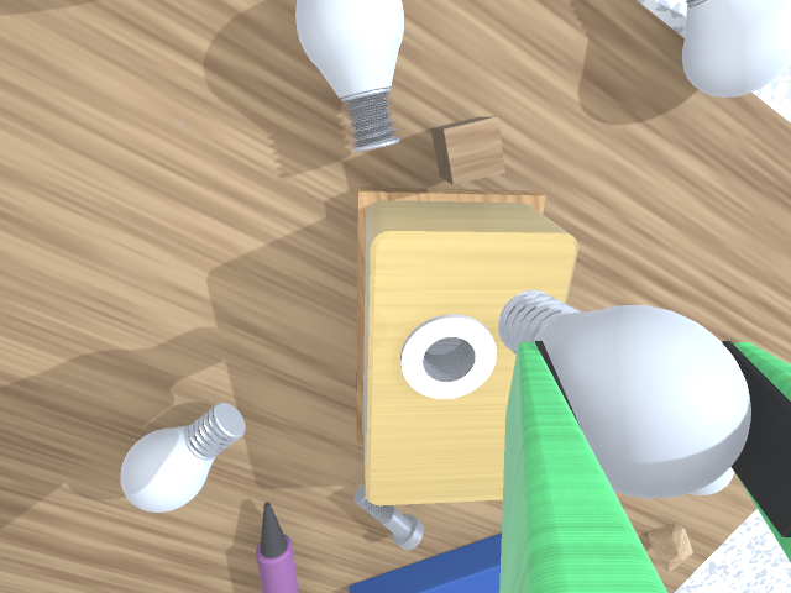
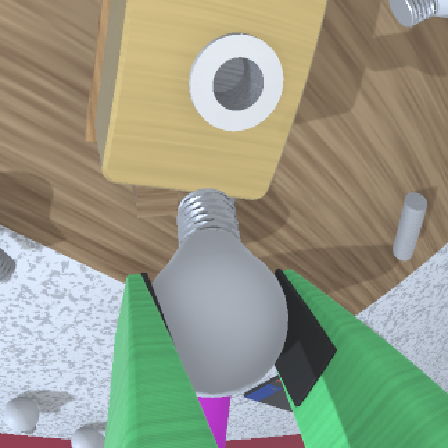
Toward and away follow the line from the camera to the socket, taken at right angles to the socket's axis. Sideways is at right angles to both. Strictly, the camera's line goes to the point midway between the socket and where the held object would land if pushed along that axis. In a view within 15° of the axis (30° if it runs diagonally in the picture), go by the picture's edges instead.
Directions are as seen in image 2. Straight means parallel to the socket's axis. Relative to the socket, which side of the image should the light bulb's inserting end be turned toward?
Left
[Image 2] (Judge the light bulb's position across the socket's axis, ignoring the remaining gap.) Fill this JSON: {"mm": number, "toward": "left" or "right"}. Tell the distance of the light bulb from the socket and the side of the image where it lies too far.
{"mm": 24.6, "toward": "left"}
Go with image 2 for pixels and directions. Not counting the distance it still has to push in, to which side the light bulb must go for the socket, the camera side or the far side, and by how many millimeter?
To the camera side, 9.0 mm.
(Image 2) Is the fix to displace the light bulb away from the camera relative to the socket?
No
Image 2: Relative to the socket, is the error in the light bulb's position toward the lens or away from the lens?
Away from the lens
